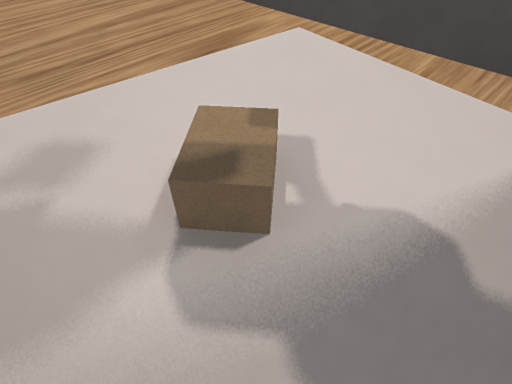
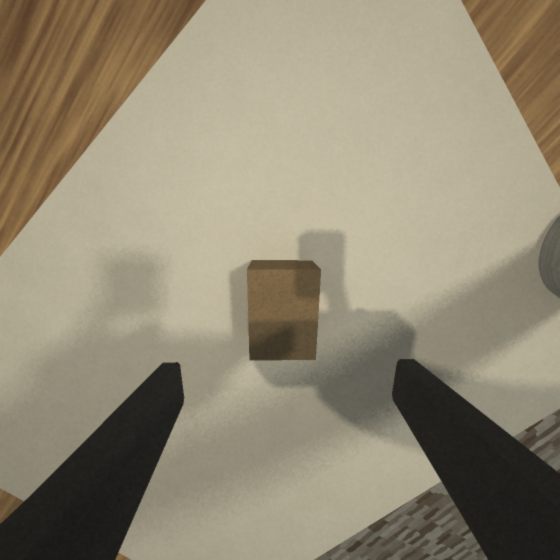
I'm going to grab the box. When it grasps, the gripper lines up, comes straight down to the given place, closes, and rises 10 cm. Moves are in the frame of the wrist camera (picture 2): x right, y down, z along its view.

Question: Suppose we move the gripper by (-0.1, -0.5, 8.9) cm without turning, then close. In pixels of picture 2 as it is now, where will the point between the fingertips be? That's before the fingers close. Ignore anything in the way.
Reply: (283, 321)

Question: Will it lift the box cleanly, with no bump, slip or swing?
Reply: Yes
